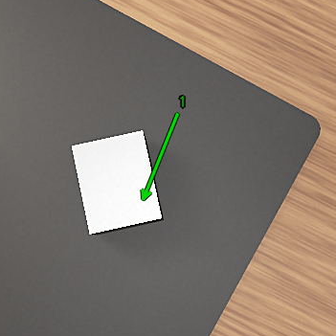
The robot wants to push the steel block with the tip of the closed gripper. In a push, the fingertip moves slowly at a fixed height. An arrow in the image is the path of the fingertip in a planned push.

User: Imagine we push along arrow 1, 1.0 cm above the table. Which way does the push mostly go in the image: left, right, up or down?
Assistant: down

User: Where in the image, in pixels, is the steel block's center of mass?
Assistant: (119, 184)

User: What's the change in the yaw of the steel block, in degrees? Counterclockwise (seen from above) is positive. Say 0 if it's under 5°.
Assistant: -18
